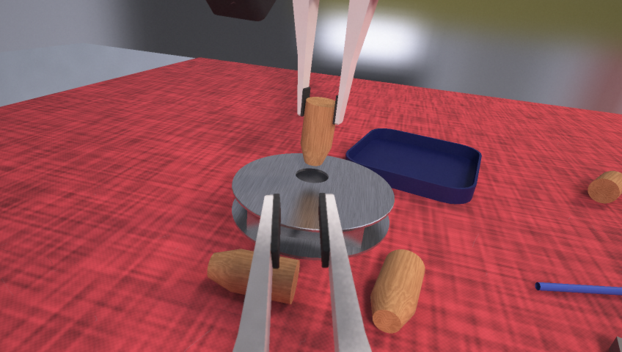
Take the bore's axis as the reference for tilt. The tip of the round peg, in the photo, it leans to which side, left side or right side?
left

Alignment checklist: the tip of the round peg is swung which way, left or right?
left

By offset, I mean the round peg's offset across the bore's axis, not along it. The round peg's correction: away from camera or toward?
Away from the camera.

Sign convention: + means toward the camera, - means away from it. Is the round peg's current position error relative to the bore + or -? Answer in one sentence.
The error is +.
